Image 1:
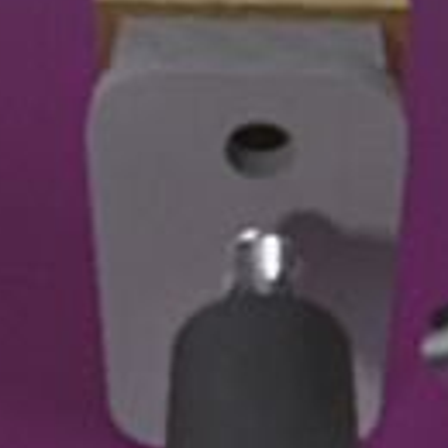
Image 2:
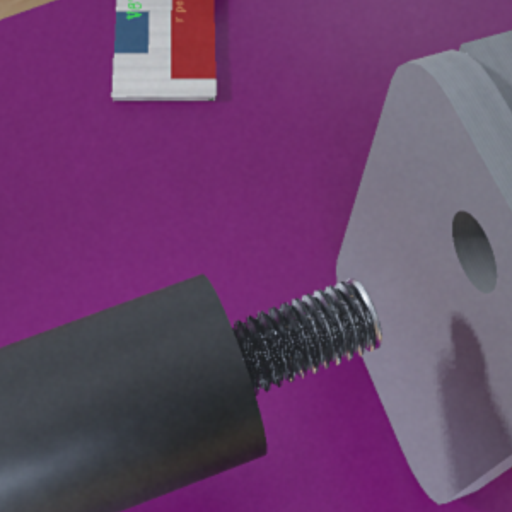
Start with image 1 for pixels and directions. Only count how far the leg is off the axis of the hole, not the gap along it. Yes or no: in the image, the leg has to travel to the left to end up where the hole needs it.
Yes
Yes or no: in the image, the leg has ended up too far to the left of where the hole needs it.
No
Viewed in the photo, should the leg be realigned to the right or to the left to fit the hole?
Left
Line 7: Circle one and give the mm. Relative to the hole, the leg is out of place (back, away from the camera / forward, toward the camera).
Back, away from the camera, 7.9 mm
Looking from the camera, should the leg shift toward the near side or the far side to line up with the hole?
Near side
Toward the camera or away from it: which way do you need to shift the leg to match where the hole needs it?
Toward
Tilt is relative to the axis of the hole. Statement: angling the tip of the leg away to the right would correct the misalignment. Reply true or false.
true
